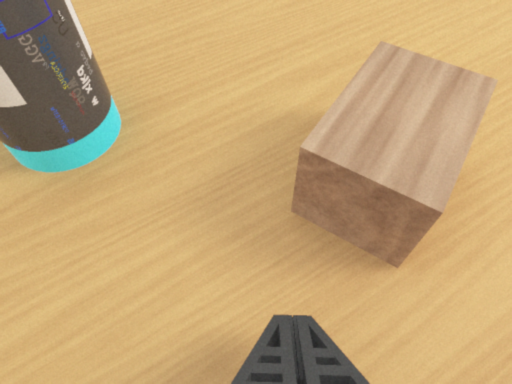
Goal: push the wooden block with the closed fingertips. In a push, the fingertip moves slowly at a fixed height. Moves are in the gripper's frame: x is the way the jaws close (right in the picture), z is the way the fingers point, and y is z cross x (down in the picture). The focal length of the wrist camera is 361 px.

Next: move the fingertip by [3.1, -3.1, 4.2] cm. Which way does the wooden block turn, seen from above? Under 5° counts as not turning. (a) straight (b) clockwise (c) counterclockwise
a
